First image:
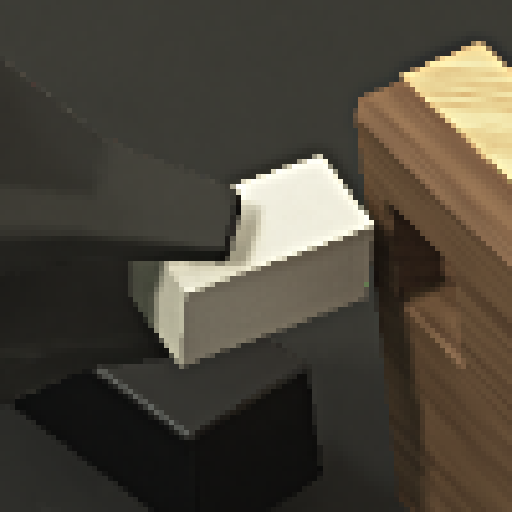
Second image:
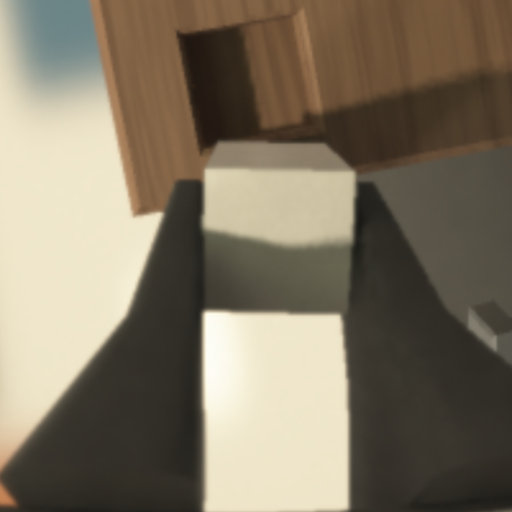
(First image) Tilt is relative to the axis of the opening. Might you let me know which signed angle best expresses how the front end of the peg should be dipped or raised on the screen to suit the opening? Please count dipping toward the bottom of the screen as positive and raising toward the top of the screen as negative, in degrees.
-3°
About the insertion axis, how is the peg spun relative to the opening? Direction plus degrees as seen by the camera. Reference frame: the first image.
CW 11°
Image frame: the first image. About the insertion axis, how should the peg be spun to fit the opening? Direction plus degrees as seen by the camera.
CCW 11°
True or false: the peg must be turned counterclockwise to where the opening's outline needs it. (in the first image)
True
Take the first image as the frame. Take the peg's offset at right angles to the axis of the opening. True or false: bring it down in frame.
True
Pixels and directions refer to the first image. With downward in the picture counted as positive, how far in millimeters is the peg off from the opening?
-14 mm
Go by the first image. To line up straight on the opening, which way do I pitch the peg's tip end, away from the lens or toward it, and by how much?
Toward the lens, 3°
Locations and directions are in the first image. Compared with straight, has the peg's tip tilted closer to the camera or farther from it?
Farther from the camera.
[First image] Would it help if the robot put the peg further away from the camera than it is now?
No
